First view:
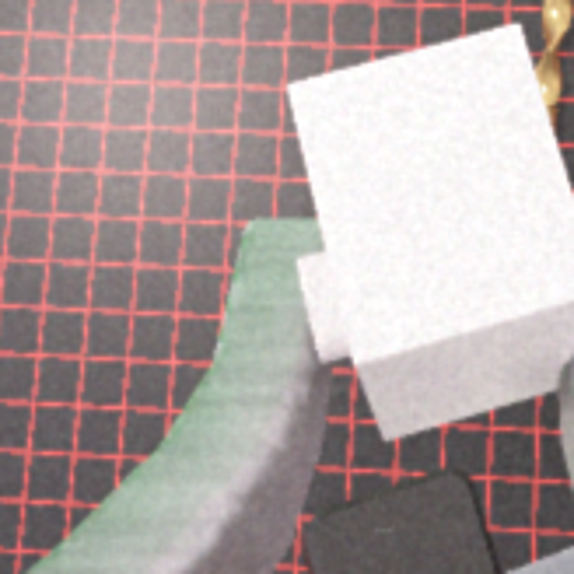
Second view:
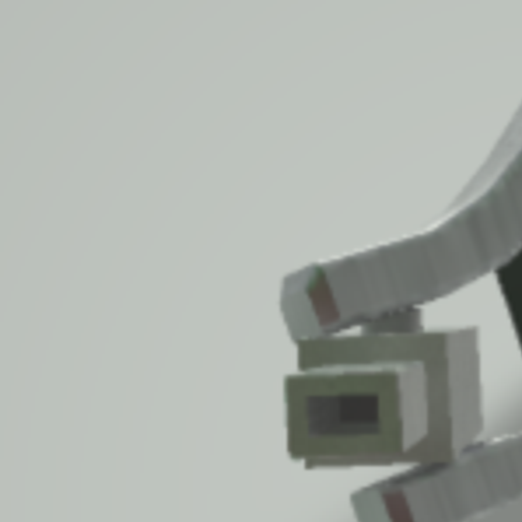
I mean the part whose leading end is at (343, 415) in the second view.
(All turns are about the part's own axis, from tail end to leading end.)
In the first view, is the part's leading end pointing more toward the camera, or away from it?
Away
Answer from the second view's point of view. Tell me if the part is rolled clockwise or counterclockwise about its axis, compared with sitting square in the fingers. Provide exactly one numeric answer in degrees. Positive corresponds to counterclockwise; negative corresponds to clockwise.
-16
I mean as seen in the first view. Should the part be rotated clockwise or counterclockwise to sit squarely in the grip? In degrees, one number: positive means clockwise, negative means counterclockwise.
+16
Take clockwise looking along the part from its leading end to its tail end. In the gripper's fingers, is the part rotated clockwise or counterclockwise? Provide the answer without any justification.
Clockwise
